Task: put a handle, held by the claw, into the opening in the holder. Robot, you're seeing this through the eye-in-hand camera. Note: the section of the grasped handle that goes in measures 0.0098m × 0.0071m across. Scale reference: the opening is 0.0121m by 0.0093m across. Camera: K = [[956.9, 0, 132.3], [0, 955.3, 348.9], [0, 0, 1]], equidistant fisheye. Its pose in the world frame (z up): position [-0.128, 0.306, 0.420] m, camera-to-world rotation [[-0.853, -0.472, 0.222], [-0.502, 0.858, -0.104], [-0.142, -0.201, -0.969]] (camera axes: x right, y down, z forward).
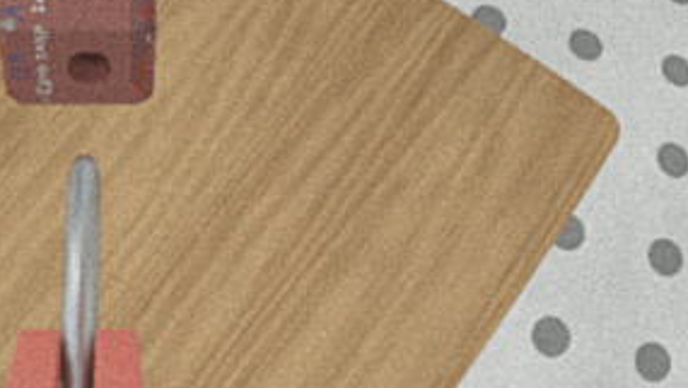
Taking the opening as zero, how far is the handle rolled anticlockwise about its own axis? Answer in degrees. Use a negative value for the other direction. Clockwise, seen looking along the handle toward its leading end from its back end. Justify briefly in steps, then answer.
Across its leading end, its midline runs from (74, 162) to (95, 162)
Matched to the opening, that would run from (74, 162) to (95, 162)
So it's rolled about 0°
Answer: 0

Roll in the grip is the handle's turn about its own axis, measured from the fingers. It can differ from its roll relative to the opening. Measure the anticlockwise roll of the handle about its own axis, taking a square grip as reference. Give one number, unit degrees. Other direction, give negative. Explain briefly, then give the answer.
Across its leading end, its midline runs from (74, 162) to (95, 162)
Square in the fingers, that would run from (74, 162) to (95, 162)
So it's rolled about 0°
Answer: 0

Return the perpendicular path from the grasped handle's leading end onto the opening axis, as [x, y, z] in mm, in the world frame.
[0.0, 0.4, -2.4]

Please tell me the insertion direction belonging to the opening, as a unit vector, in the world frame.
[0.52, -0.85, -0.13]

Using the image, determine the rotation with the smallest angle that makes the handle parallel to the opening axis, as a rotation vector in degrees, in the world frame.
[-2, -1, 0]

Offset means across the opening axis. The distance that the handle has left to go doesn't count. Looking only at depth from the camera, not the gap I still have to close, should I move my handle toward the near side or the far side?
Toward the far side.

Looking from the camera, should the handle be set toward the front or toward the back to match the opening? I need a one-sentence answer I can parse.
It should be set toward the back.
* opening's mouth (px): (89, 67)
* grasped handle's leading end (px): (84, 162)
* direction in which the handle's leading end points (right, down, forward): [0.01, -0.93, 0.36]
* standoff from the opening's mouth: 25.4 mm
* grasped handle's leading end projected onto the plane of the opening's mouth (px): (88, 61)
